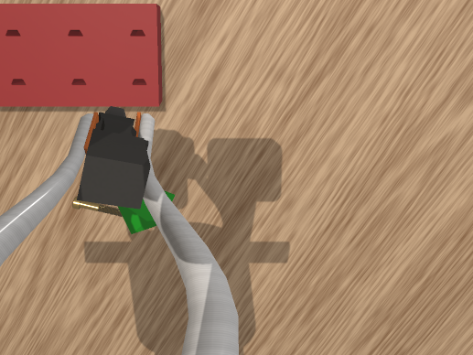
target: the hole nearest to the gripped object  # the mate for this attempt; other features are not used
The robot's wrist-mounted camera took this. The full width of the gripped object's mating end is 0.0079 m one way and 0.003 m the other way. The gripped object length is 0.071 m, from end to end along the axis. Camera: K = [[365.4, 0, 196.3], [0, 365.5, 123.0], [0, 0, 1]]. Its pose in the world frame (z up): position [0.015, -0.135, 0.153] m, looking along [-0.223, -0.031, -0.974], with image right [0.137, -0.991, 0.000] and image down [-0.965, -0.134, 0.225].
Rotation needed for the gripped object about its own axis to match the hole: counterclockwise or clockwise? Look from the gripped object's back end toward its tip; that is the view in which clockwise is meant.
Counterclockwise
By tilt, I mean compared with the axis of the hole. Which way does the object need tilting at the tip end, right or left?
Right
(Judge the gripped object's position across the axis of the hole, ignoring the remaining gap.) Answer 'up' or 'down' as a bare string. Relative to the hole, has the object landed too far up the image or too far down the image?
down
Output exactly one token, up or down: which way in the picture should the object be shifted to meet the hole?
up
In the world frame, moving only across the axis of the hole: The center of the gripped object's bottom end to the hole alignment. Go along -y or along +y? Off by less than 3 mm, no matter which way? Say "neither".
neither
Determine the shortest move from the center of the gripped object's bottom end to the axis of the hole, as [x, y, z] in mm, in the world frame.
[2.9, 1.8, 0.0]
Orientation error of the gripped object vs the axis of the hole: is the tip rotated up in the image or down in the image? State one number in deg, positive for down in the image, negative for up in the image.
-1
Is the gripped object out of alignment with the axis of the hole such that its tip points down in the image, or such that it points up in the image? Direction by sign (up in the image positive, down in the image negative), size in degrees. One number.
1
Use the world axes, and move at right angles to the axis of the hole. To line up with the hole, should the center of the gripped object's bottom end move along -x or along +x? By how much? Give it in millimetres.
+x, 3 mm
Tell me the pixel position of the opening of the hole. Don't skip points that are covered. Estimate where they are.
[139, 82]
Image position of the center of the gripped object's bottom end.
[116, 110]
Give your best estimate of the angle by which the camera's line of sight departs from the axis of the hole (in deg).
11°
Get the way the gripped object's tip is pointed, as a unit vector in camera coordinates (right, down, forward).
[-0.20, -0.24, 0.95]
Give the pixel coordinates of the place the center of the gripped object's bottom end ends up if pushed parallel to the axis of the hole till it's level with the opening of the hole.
[141, 87]
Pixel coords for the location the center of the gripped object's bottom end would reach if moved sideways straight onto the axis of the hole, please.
[112, 102]
